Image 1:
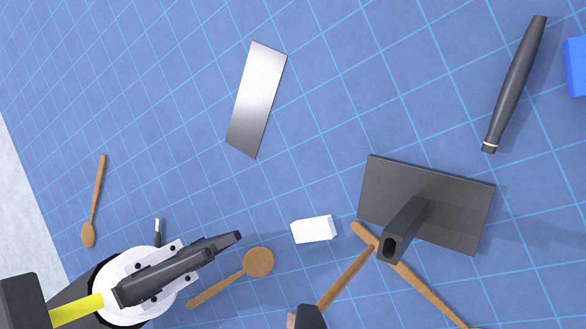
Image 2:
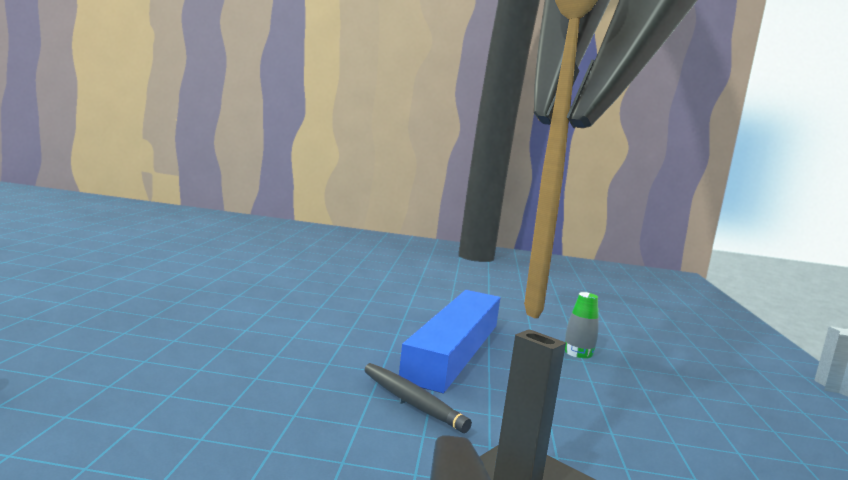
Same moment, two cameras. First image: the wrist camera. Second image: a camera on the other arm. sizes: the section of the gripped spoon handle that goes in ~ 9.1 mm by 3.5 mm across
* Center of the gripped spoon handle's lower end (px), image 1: x=371, y=248
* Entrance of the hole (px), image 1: x=389, y=248
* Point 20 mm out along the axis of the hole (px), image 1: x=377, y=264
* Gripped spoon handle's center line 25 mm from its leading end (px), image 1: x=353, y=269
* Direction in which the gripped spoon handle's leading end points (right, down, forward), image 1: [0.50, -0.18, 0.85]
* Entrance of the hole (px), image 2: x=540, y=338
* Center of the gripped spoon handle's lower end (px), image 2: x=532, y=316
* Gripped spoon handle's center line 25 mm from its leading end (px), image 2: x=541, y=251
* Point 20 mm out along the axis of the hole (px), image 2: x=548, y=289
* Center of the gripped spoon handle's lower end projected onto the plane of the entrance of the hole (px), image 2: x=528, y=341
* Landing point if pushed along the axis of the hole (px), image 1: x=377, y=241

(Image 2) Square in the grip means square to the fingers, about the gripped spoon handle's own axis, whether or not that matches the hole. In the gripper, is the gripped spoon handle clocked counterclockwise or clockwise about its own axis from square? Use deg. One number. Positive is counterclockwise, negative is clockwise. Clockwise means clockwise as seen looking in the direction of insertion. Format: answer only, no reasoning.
-16

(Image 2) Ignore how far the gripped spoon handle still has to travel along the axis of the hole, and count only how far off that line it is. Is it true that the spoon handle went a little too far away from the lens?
No

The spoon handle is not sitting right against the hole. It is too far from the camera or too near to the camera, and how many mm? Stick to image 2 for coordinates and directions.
Too near to the camera, by 5 mm.

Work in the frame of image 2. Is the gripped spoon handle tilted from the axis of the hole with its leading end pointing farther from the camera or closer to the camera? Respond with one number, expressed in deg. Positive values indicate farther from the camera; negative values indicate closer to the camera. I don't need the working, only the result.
0

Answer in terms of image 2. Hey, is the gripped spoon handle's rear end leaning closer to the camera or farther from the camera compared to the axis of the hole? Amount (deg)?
0°

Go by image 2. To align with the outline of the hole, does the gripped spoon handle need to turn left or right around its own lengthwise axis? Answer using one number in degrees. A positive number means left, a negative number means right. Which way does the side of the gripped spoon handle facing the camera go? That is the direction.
-16

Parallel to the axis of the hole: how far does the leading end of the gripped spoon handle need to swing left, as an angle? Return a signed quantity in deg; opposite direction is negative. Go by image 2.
1

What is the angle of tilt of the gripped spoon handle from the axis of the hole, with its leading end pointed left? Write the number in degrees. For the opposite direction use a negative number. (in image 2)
-1

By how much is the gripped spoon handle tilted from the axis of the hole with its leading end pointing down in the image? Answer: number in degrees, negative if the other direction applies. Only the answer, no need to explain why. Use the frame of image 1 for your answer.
1

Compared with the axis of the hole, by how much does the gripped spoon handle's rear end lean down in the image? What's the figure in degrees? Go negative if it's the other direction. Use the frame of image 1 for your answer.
-1
